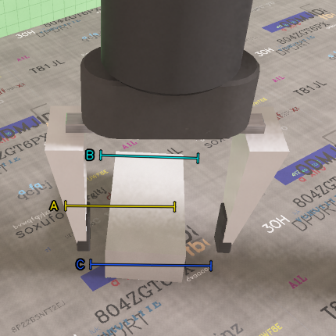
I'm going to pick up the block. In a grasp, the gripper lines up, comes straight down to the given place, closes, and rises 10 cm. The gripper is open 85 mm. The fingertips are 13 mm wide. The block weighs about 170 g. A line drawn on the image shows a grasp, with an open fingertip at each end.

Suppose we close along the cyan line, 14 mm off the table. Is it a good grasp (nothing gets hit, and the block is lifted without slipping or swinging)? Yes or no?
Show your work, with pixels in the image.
Open fingertips: (100, 155) and (197, 158)
Way in: clear.
Between the pads: nothing. They close 8 mm to the side of it.
Answer: No
